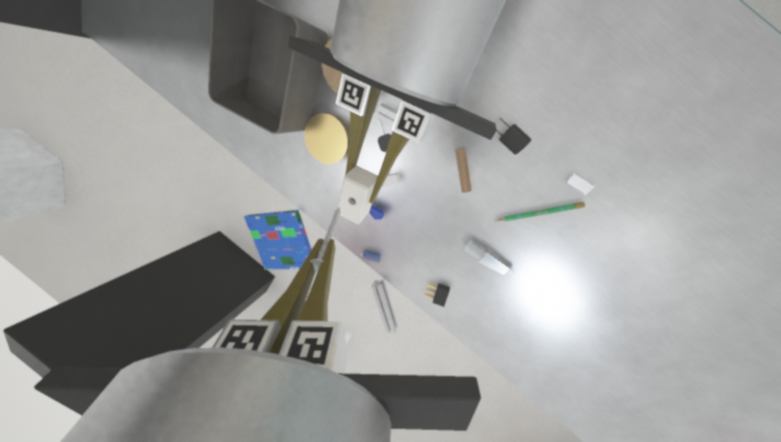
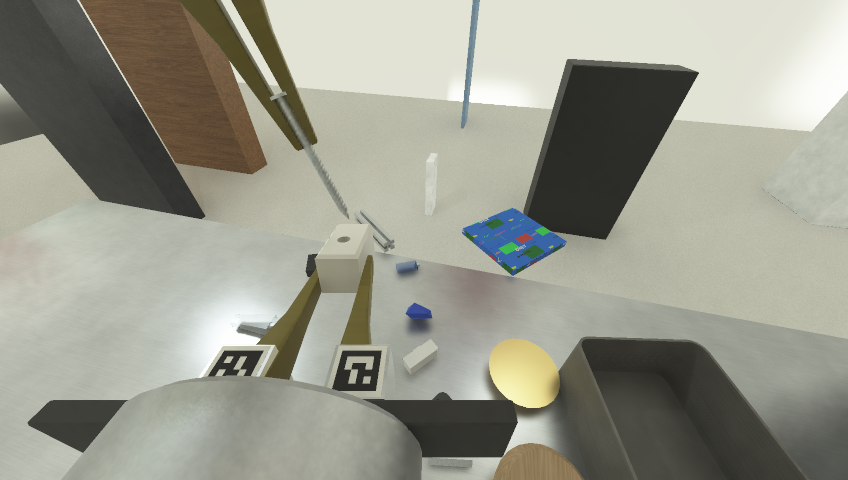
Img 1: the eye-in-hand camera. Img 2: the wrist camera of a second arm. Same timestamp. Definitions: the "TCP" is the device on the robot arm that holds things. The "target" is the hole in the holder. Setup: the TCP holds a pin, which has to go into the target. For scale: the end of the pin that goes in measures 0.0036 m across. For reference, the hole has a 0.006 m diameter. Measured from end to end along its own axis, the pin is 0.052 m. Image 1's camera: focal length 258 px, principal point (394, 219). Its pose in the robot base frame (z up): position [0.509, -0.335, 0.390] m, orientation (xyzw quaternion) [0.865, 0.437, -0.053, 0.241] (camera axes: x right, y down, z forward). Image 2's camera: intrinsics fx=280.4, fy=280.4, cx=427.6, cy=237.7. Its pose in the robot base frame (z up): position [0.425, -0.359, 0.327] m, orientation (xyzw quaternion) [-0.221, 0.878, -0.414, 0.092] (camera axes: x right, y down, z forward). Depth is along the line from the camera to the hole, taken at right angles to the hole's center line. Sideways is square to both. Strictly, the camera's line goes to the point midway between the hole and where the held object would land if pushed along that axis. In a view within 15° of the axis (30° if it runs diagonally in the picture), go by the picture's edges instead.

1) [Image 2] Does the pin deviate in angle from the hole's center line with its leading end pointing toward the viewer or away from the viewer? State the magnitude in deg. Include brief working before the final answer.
If it were straight, the pin would be seen about 67° from end-on
It's seen about 67° from end-on
Its tail end leans 67 - 67 = 0°
Answer: 0°
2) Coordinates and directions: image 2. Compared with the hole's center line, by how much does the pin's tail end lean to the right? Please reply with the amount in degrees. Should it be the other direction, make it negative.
-19
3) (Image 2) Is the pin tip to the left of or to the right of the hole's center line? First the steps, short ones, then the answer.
Leading end at (348, 218), hole at (343, 239)
Gap along the axis ≈ 10.0 mm
Pushed straight in, it lands at (351, 238)
Its miss has a component of 7.9 px to the right
Scale that way ≈ 2.26 px/mm
Offset = 7.9 / 2.26 = 3.5 mm
Answer: Right
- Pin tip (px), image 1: (339, 207)
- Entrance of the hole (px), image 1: (352, 201)
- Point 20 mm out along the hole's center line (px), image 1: (336, 217)
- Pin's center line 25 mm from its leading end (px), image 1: (330, 231)
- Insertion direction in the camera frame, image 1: [0.35, -0.55, 0.76]
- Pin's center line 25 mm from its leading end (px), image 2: (319, 167)
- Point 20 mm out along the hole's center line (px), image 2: (337, 197)
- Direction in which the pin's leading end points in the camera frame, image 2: [0.31, 0.78, 0.54]
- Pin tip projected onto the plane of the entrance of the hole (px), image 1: (347, 199)
